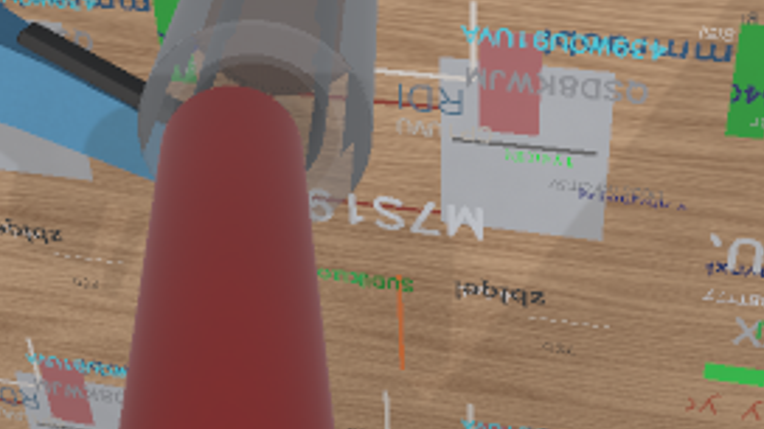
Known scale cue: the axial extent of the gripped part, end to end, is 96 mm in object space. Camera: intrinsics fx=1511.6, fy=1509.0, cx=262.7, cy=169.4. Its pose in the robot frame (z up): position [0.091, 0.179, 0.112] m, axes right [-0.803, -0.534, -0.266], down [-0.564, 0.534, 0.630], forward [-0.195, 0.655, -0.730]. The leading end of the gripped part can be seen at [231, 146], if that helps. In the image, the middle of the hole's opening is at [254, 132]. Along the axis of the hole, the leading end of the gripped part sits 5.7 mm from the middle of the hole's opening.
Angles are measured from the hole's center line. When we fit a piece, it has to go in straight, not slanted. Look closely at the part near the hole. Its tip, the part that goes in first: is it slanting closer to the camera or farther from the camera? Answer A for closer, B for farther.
B
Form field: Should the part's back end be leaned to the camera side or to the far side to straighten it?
The back end should be leaned 6° to the far side.
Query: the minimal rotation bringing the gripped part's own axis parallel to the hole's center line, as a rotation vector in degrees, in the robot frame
[-7, 1, 0]
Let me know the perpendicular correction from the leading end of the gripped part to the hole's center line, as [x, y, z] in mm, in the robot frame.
[-2.0, -0.3, -0.1]
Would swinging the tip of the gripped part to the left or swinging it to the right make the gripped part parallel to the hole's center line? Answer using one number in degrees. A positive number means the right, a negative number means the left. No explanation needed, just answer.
4
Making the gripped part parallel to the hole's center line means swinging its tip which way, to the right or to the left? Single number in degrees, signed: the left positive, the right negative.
-4
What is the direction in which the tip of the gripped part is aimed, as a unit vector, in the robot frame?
[0.03, 0.43, -0.90]
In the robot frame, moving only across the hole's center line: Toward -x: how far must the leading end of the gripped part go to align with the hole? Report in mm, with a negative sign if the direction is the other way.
2
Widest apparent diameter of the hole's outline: 140 px
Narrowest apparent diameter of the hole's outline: 126 px
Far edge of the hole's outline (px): [240, 193]
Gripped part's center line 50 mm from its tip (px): [227, 390]
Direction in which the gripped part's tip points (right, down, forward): [-0.01, -0.35, 0.94]
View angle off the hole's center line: 24 deg
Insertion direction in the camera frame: [0.08, -0.43, 0.90]
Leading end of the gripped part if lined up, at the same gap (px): [249, 155]
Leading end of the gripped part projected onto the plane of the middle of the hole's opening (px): [237, 124]
